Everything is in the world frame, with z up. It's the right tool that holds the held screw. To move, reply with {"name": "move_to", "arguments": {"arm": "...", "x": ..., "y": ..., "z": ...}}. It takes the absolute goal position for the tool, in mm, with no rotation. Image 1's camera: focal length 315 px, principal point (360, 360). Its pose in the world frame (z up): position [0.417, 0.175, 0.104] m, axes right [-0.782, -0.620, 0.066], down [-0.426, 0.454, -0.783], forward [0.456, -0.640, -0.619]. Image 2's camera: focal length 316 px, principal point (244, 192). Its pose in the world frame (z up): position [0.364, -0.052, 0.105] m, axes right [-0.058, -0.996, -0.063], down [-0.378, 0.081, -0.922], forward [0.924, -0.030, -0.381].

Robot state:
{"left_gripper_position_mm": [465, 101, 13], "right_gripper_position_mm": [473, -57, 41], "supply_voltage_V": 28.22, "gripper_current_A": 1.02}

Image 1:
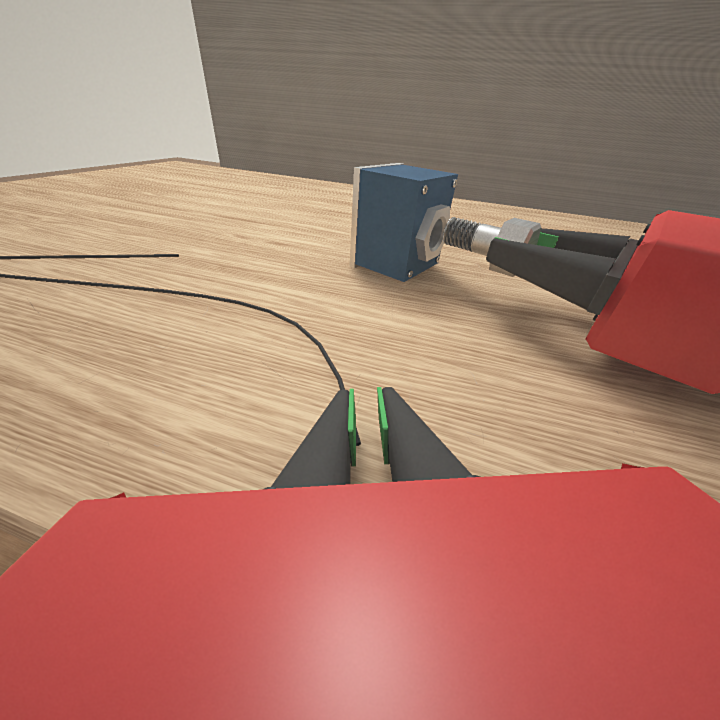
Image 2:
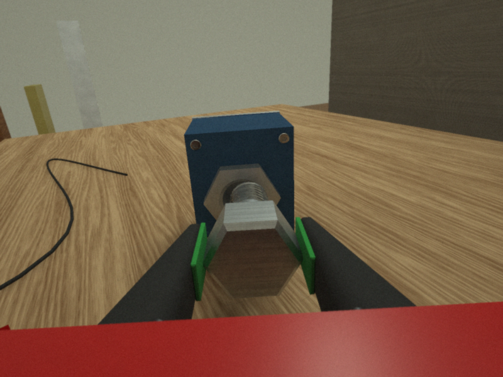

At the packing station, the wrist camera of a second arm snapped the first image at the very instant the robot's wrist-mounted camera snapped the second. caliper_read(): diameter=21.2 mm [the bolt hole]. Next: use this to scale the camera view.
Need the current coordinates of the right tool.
[473, -57, 41]

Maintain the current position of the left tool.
{"name": "move_to", "arguments": {"arm": "left", "x": 465, "y": 101, "z": 13}}
